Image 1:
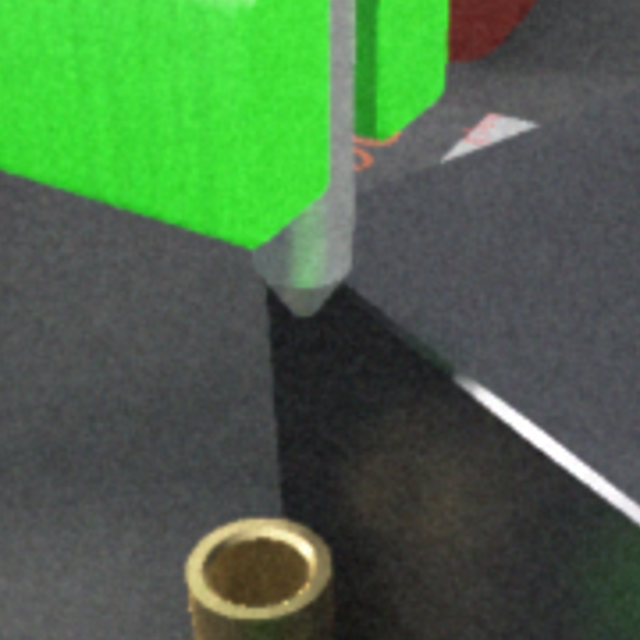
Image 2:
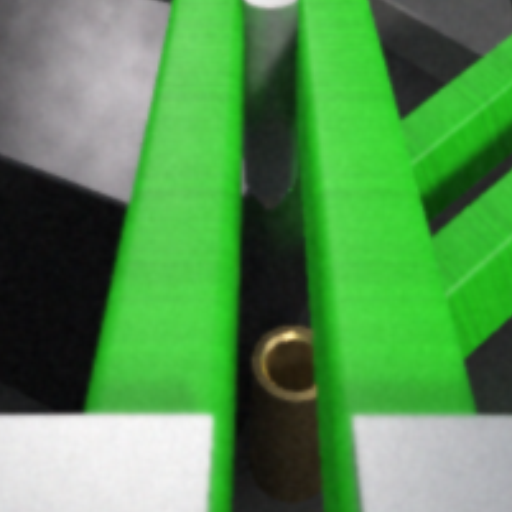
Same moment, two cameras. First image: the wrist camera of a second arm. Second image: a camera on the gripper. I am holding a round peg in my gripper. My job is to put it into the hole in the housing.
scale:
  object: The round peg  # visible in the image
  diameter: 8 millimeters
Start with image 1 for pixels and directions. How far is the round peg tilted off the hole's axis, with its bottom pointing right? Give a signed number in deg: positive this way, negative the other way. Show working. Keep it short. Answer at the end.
Bottom at [303, 310]
10 mm back along its center line: [302, 205]
If it were straight, that would be at [298, 206]
The difference has a component of 4.4 px right
At about 12.66 px/mm, that's 4.4 / 12.66 = 0.3 mm
Its tail end leans asin(0.3 / 10) = 2° that way, so its bottom points left
Answer: -2

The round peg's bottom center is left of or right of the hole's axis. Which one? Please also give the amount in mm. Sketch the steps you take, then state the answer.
Bottom at [303, 310], hole at [259, 567]
Gap along the axis ≈ 26.9 mm
Pushed straight in, it lands at [316, 547]
Its miss has a component of 58.3 px right
Scale that way ≈ 10.75 px/mm
Offset = 58.3 / 10.75 = 5.4 mm
Answer: right, 5.4 mm

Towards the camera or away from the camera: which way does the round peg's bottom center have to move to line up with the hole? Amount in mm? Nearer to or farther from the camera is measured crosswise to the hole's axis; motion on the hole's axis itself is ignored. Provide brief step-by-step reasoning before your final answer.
Image 1: bottom at [303, 310], hole at [259, 567]
Image 2: bottom at [269, 204], hole at [294, 361]
Let g be the gap along the axis, d the offset away from image 1's camera, and s the offset to the right in image 1
s ≈ 5.4 mm
In image 1 it looks 20.8 mm out along the axis: 0.72 g + 0.69 d - 0.02 s = 20.8
In image 2 it looks 20.0 mm out along the axis: 0.66 g - 0.47 d + 0.58 s = 20.0
Solving: g = 27.0 mm, d = 2.1 mm
Answer: towards, 2.1 mm
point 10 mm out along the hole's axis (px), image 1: [252, 485]
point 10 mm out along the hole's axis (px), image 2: [296, 311]
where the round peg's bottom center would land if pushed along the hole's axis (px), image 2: [264, 342]

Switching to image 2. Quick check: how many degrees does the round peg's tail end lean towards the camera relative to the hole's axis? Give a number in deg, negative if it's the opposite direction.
-1
